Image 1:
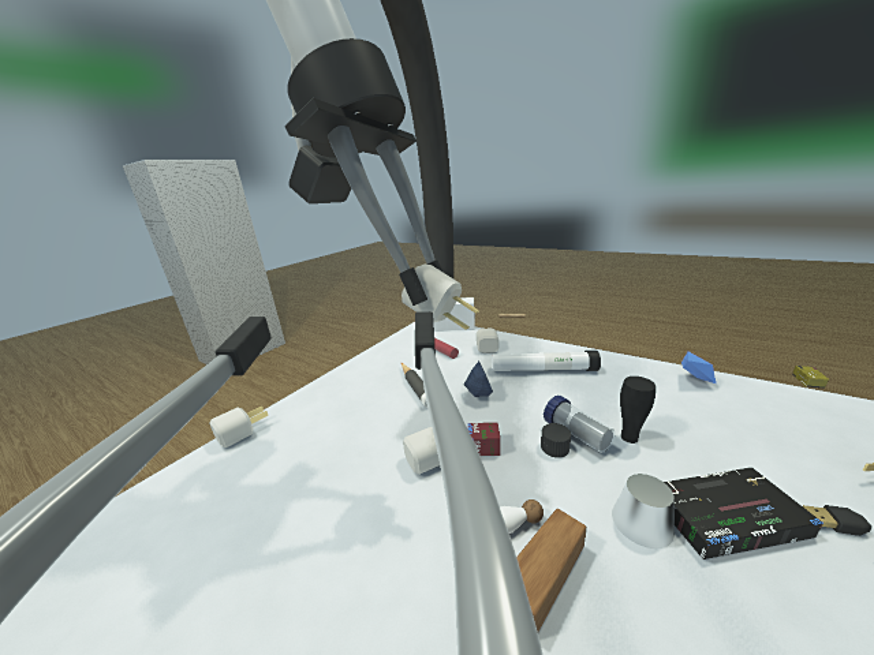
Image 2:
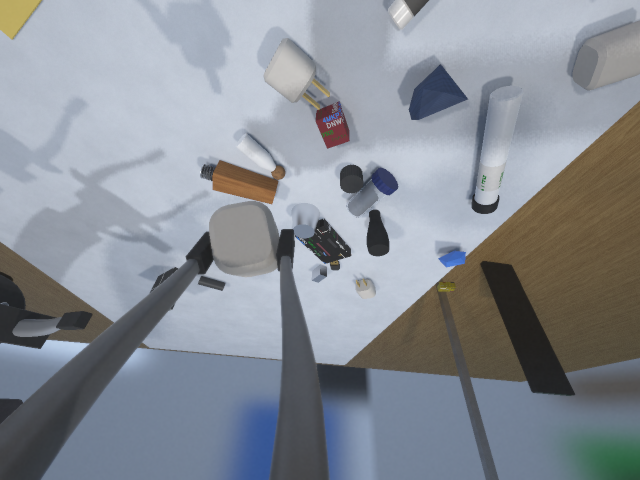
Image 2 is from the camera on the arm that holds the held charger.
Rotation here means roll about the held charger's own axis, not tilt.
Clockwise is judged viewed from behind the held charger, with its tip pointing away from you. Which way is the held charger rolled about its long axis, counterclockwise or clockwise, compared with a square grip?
Counterclockwise
